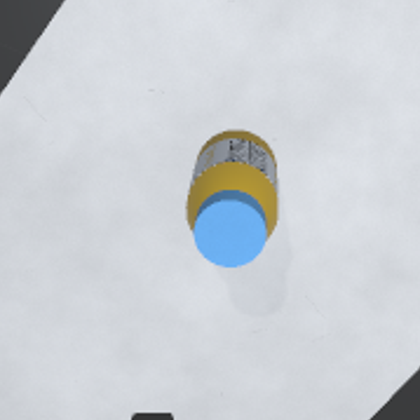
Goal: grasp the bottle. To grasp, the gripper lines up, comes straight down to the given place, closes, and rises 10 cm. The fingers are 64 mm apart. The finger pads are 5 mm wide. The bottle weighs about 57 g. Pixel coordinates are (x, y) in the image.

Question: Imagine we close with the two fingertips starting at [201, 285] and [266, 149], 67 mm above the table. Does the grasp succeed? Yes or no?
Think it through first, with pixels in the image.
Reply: Way in: clear.
The fingers overlap it by 15 mm from their tips.
Width at the pads: 27 mm
Once gripped, the pads press on it head-on.
Weight: about 57 g
Center of mass: [233, 195], 1 mm horizontally from the middle of where it's gripped
The pads can hold that.
Answer: Yes
